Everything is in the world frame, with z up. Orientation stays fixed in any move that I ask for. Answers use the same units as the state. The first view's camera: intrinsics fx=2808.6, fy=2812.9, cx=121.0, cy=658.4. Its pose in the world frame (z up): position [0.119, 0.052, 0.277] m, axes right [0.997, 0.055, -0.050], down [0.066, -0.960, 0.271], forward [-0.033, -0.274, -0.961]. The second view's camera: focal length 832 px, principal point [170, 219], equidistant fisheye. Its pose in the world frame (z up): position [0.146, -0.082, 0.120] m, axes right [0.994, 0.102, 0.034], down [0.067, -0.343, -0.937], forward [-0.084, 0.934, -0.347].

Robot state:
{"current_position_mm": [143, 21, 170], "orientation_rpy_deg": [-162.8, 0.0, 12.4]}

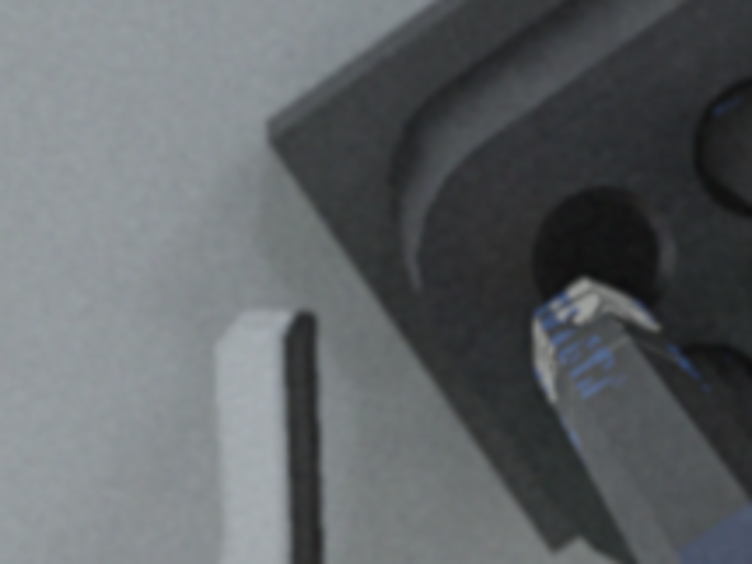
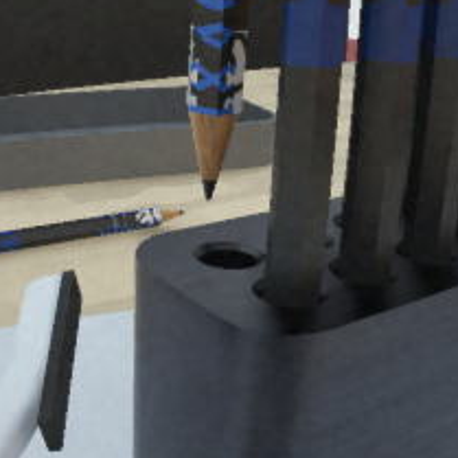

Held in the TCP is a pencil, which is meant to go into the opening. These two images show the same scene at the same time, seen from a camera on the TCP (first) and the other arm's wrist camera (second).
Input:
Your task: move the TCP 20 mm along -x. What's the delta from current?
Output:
[-20, 0, 0]
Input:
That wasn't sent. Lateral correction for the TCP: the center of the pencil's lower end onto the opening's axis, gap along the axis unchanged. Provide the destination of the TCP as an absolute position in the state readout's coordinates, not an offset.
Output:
[146, 23, 170]
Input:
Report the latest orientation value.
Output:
[-162.8, 0.0, 12.4]
